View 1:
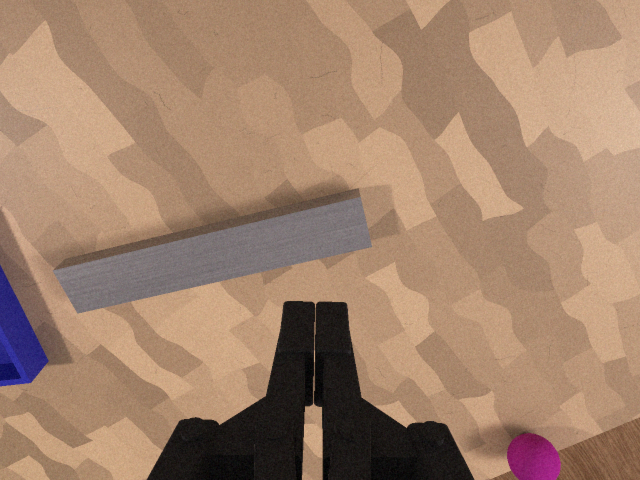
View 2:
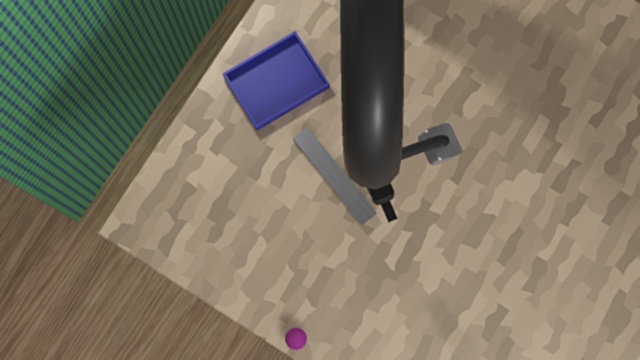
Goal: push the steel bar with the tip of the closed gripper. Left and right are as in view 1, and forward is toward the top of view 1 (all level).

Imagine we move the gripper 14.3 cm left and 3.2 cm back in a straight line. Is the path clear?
Yes
